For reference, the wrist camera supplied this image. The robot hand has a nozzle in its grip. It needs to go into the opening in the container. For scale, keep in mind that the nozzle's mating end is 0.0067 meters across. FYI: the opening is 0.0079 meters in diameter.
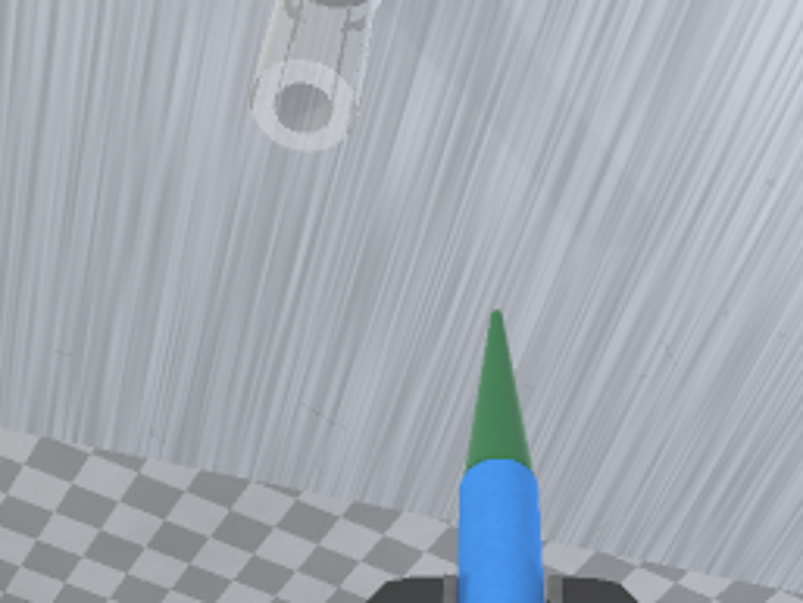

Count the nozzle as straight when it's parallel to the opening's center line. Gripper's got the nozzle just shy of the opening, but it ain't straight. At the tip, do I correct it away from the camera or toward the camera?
Toward
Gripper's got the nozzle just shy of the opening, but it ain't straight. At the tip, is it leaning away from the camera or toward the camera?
Away
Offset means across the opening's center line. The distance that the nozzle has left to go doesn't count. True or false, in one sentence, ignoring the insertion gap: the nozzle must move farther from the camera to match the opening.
True, it must move farther from the camera.
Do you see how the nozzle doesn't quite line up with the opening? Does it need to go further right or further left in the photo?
It needs to go further left.
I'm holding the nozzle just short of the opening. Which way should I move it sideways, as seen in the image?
Left.
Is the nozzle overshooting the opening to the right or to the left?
right
